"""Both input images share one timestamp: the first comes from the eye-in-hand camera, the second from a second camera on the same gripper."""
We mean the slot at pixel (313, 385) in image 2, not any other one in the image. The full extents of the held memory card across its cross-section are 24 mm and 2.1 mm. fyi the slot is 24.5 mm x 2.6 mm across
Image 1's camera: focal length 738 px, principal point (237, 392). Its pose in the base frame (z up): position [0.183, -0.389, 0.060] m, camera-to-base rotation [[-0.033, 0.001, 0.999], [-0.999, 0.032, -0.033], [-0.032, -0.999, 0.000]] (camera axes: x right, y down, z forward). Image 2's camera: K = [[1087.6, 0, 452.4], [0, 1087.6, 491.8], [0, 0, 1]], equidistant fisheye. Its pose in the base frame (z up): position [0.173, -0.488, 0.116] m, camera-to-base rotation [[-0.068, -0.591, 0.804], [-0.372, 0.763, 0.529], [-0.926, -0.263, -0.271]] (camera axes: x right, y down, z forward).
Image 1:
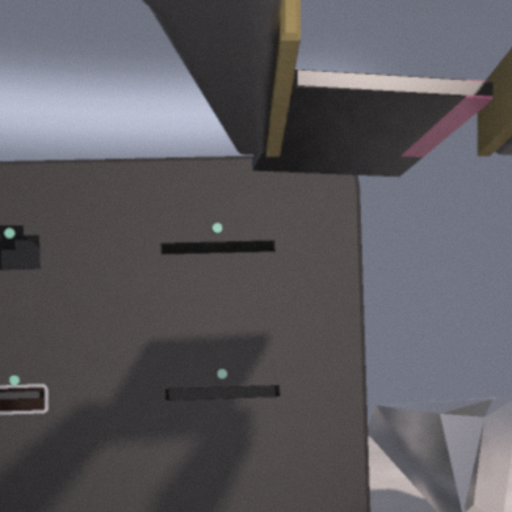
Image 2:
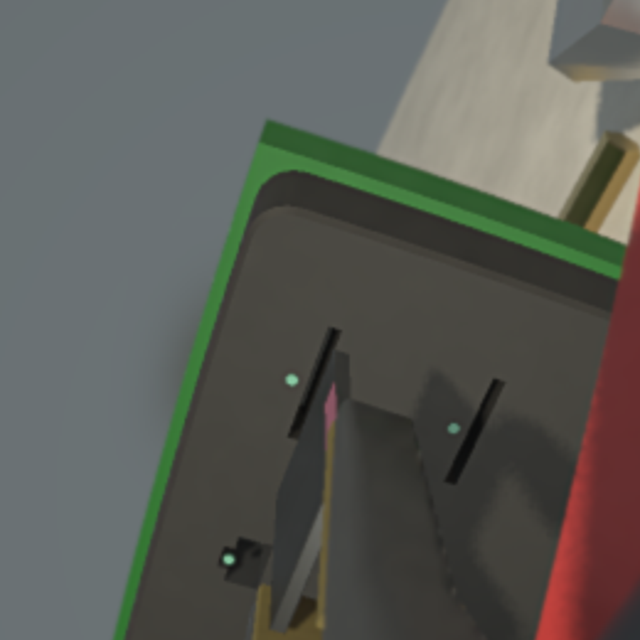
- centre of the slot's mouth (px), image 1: (218, 247)
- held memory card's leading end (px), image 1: (326, 167)
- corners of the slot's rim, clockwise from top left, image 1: (160, 242), (275, 240), (275, 251), (160, 254)
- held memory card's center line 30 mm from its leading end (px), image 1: (391, 90)
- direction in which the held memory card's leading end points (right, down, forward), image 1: [-0.14, 0.00, 0.99]
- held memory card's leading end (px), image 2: (311, 425)
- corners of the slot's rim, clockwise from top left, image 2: (328, 326), (342, 330), (300, 441), (286, 437)
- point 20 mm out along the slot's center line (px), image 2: (308, 447)
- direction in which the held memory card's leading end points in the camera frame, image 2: [-0.11, -0.51, 0.85]
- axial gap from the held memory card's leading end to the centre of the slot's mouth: 40.7 mm
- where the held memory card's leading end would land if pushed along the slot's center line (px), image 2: (321, 297)
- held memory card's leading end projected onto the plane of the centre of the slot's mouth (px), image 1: (297, 226)
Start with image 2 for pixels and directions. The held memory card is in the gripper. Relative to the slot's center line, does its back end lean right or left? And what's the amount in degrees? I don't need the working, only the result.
right, 1°
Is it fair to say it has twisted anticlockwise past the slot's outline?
No
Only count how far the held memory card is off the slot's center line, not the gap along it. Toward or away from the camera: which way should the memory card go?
Away from the camera
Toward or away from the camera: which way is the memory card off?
Toward the camera
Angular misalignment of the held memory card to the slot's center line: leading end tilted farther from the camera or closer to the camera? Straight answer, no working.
farther
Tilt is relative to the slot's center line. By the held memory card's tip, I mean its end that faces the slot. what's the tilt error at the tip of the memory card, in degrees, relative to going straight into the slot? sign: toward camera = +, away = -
-6°
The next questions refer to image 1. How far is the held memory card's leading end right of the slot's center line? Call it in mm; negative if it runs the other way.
17.0
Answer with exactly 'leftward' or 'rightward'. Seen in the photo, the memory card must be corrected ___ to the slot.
leftward
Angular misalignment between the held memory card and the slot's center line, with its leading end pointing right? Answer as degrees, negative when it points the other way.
-6
